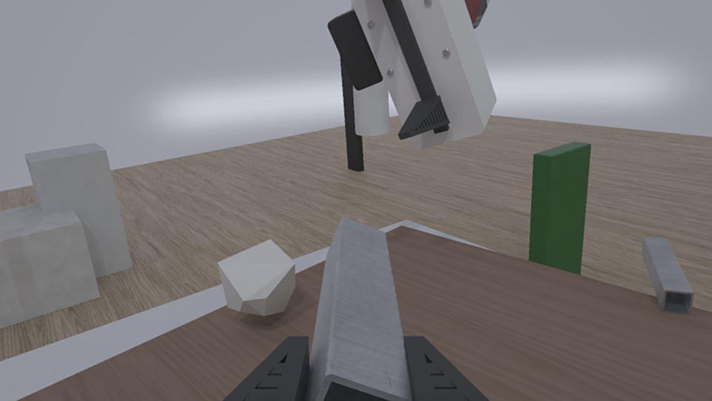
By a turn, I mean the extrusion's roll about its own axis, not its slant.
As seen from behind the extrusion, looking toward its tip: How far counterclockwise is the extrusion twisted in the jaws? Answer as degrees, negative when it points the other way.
-21
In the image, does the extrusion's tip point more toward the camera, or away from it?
Away
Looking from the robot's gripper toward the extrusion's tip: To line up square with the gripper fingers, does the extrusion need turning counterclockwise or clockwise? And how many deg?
Counterclockwise, 21°
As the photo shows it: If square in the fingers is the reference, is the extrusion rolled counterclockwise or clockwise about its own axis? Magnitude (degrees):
Clockwise, 21°
